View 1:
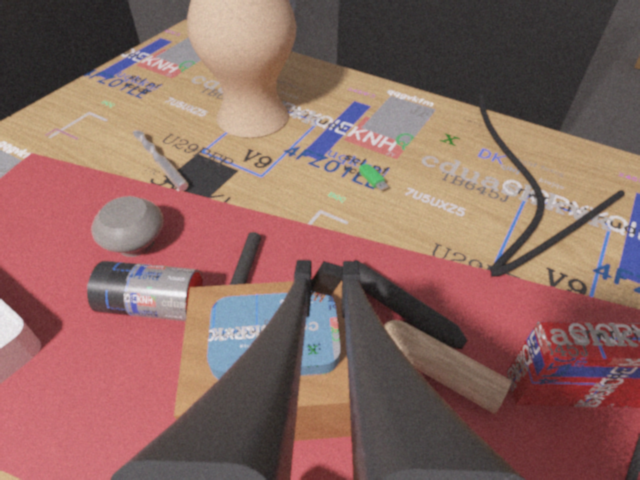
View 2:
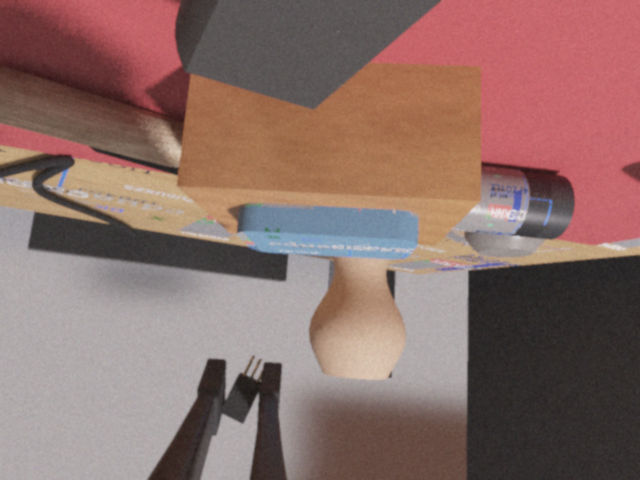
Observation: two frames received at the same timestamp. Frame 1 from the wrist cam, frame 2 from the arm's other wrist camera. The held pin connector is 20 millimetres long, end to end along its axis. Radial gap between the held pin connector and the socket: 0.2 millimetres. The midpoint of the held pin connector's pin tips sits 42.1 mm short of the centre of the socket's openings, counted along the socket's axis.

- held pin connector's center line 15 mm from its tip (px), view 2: (240, 401)
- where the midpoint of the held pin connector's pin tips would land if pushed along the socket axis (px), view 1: (314, 347)
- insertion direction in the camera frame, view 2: [0.07, -0.98, 0.19]
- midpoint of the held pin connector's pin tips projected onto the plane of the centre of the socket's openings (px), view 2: (271, 237)
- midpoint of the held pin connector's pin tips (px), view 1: (314, 297)
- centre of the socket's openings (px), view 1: (314, 346)
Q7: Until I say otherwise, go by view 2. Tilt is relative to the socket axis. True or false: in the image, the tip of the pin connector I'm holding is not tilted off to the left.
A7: True
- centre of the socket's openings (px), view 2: (271, 237)
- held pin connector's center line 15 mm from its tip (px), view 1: (328, 276)
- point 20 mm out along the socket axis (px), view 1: (314, 324)
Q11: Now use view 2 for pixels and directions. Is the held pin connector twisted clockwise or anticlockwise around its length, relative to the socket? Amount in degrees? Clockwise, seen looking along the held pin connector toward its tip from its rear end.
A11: 6 degrees clockwise
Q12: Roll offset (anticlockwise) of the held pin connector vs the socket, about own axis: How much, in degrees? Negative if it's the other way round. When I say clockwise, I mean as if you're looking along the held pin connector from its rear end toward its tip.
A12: -6
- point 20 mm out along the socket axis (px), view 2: (266, 294)
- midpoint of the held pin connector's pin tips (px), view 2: (260, 359)
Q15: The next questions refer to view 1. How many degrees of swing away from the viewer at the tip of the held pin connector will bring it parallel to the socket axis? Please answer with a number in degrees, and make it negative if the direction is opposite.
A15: 0
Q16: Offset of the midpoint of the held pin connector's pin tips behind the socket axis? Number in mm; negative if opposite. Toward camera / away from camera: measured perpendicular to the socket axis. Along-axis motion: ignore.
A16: -1
